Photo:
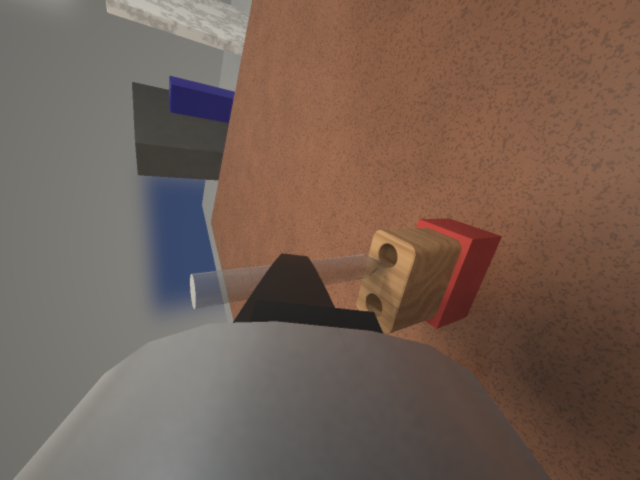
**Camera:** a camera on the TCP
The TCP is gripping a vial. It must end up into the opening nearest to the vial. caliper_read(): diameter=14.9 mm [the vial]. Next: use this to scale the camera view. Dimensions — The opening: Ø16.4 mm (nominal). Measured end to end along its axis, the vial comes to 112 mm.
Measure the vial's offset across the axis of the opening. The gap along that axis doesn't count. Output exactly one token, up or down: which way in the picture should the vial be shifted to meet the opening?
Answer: up

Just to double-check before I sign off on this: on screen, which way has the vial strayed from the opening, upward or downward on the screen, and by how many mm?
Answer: Downward, 4.7 mm

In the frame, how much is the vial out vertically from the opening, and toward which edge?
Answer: 4.7 mm, toward the bottom edge

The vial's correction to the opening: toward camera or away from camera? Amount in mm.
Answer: Toward camera, 1.7 mm.
